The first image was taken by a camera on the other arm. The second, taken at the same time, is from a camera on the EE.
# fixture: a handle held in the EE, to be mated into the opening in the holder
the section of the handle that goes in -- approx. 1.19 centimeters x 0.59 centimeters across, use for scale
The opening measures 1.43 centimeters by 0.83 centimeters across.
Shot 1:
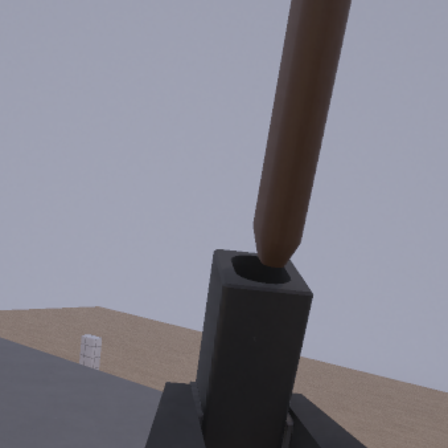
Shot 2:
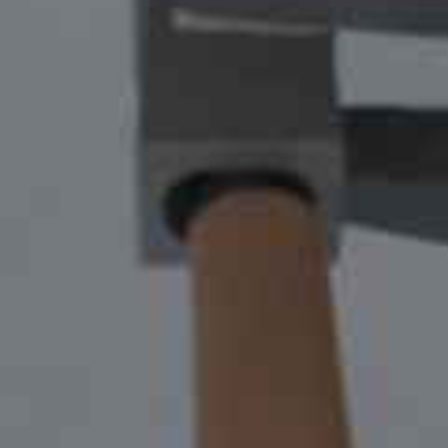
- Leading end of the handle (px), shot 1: [271, 259]
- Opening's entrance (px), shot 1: [259, 268]
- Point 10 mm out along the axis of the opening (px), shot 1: [271, 201]
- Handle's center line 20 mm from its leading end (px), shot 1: [298, 115]
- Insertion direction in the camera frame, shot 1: [-0.12, 0.90, 0.42]
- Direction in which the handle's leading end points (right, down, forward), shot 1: [-0.12, 0.89, 0.44]
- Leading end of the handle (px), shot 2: [254, 208]
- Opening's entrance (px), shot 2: [239, 209]
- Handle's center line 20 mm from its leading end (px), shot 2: [264, 337]
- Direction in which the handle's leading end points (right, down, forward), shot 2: [0.00, -0.69, 0.72]
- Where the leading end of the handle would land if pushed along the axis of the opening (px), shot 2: [254, 197]
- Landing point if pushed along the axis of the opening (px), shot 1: [268, 271]

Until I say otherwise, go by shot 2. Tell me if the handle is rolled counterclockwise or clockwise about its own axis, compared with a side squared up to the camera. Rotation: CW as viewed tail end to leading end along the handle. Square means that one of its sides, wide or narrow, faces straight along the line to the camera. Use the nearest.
Clockwise

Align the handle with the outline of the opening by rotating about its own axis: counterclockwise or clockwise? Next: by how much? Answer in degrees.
1° clockwise

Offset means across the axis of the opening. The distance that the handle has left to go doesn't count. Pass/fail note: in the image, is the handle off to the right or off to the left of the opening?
Off to the right

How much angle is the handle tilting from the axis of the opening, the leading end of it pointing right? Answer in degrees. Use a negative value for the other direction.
-1

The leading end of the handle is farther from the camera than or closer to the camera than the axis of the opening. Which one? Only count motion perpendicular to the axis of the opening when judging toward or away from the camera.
Closer

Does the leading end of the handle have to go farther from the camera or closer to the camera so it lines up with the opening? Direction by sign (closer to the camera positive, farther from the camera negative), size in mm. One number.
-1
